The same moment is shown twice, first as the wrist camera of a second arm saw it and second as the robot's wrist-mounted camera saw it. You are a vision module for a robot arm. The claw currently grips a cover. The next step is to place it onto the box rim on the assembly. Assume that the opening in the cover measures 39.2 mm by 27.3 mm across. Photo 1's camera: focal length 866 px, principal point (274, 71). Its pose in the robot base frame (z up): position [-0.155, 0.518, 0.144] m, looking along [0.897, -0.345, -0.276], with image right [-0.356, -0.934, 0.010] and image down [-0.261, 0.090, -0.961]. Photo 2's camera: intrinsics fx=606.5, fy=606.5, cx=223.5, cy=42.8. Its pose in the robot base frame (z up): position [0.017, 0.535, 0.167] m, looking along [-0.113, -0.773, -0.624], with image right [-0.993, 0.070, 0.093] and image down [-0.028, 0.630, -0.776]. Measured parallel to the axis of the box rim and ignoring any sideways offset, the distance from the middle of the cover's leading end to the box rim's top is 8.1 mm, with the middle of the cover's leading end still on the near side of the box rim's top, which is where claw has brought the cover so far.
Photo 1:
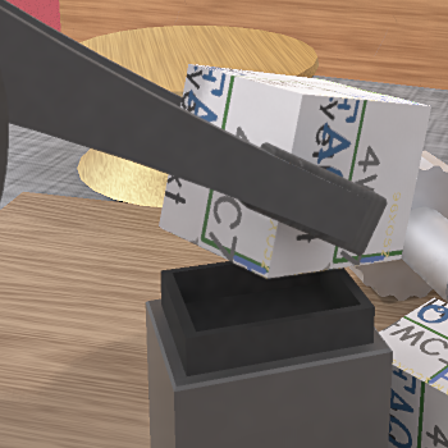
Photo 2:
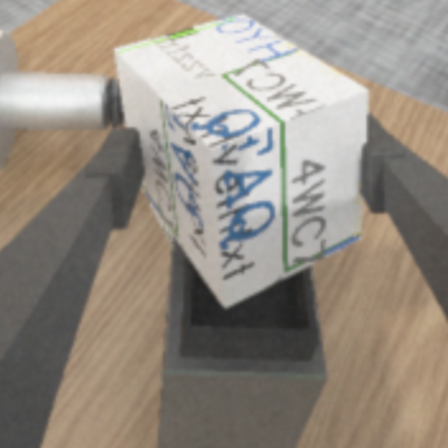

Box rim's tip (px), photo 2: (247, 250)
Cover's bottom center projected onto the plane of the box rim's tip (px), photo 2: (234, 229)
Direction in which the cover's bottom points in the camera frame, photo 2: [0.06, 0.90, 0.43]

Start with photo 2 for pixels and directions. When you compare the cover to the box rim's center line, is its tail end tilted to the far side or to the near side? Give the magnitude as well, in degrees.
12° to the far side

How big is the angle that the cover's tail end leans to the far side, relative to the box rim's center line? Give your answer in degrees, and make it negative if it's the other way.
+12
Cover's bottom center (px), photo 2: (238, 207)

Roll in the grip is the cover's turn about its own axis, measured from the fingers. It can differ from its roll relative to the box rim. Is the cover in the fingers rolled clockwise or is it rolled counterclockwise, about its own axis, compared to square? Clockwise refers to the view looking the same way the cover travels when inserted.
Counterclockwise
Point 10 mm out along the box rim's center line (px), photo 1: (264, 244)
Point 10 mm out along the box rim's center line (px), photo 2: (252, 222)
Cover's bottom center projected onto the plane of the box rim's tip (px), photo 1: (282, 278)
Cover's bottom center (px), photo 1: (283, 244)
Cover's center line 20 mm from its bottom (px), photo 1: (301, 151)

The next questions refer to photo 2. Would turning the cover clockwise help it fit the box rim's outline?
Yes.

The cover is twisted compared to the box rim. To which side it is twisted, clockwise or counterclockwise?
Counterclockwise
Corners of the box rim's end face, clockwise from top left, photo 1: (160, 270), (327, 246), (375, 307), (185, 338)
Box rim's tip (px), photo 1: (263, 288)

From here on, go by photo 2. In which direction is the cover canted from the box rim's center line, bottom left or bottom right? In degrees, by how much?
11° right

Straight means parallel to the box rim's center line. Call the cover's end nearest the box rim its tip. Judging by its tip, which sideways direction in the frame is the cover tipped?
Right

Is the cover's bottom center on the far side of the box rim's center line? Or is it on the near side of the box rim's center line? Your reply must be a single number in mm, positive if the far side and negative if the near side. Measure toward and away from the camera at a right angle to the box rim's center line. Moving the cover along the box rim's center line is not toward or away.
+4.4

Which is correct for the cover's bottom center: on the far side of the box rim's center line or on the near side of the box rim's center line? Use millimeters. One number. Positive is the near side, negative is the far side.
-4.4
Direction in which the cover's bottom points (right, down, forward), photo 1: [-0.19, 0.98, 0.06]
